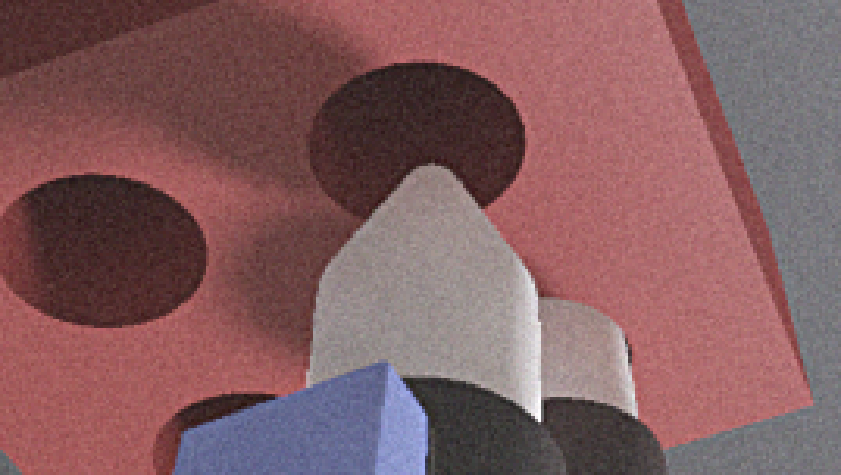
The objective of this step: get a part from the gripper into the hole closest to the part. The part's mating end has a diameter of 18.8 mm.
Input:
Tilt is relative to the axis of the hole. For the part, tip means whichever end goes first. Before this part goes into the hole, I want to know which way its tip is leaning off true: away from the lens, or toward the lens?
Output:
Away from the lens
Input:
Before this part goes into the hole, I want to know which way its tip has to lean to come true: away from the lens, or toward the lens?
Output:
Toward the lens
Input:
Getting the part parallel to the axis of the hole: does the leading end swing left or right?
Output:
left
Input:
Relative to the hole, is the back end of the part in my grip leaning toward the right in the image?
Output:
No
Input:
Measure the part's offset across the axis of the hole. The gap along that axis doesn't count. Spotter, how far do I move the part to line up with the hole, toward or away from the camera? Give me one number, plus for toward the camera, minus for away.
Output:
+4 mm
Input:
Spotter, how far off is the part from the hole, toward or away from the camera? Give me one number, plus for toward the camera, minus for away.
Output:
-4 mm
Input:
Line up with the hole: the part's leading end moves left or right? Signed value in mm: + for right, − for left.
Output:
-1
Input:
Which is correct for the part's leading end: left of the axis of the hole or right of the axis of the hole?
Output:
right
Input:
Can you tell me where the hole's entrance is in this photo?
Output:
(417, 147)
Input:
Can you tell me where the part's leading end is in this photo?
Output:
(431, 185)
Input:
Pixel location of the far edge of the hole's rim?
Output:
(423, 228)
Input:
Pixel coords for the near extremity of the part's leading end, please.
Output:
(430, 164)
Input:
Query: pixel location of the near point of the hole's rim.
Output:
(410, 61)
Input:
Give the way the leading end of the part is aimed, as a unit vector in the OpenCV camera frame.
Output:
[0.00, -0.64, 0.77]
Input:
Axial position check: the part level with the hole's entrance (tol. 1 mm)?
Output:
yes
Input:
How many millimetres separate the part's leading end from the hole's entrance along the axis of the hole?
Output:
0 mm
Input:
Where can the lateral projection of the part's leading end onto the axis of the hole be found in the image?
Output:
(417, 150)
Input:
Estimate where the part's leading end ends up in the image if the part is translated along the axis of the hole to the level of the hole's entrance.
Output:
(431, 182)
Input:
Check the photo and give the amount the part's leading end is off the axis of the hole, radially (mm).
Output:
4 mm
